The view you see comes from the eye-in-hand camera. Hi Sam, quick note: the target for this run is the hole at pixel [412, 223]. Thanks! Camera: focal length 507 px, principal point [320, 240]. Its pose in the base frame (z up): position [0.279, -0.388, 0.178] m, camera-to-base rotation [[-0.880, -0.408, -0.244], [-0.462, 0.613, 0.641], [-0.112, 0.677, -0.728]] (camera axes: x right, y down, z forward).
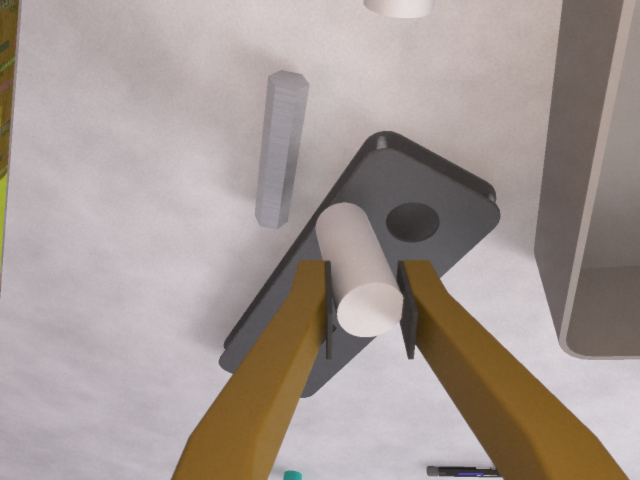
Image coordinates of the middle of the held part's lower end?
[342, 226]

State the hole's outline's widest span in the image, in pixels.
54 px

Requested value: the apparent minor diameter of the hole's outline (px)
40 px

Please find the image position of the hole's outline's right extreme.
[439, 224]

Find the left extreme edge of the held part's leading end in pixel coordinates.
[315, 228]

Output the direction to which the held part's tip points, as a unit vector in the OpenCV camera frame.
[-0.13, -0.51, 0.85]

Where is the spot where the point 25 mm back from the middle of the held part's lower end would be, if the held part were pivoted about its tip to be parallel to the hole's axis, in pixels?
[336, 271]

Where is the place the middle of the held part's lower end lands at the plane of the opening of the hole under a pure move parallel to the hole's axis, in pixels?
[344, 211]

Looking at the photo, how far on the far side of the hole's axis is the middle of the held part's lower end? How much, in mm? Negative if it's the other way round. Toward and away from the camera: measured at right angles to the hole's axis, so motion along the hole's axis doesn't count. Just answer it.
-5.1

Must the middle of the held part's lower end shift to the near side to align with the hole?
No

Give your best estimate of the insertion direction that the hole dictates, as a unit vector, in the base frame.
[0.00, 0.00, -1.00]

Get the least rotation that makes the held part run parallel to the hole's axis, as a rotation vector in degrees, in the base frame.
[-17, 7, 0]

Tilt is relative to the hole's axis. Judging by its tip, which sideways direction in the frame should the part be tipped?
Right

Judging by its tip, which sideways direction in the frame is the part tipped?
Left

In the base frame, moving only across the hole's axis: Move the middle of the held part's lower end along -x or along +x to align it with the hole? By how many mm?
-x, 27.3 mm

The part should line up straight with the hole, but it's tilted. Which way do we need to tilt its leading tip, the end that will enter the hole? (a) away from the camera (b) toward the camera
b

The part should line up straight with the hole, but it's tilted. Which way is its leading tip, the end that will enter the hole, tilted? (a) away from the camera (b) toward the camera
a

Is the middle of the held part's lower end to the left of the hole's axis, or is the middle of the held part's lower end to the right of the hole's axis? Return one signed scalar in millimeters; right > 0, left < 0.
-28.6

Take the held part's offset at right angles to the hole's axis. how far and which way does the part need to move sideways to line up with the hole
28.6 mm right

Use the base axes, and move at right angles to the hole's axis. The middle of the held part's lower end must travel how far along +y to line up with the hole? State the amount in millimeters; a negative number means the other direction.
-10.0

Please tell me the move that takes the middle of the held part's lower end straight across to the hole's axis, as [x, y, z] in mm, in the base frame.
[-27.3, -10.0, 0.0]
